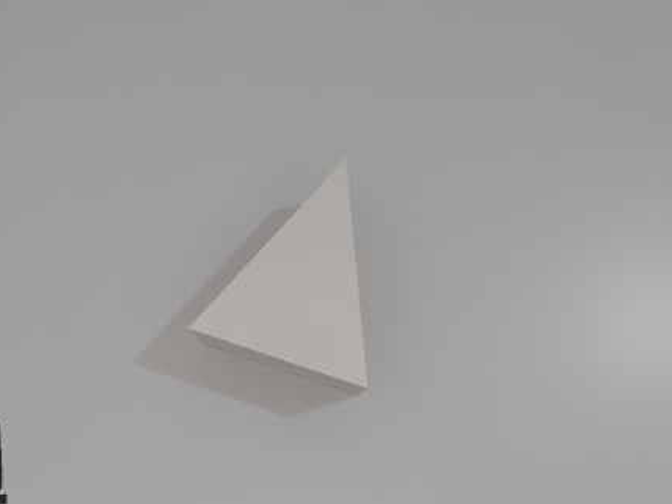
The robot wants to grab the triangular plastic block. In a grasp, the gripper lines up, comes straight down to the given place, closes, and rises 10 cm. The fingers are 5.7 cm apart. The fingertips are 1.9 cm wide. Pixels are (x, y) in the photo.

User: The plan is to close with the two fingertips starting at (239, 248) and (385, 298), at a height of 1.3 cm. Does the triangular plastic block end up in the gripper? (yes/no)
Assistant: yes
